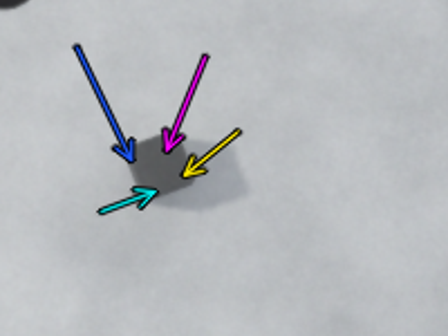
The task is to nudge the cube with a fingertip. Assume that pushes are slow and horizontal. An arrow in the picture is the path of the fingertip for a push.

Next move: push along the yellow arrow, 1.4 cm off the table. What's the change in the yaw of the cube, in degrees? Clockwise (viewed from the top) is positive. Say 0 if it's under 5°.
37
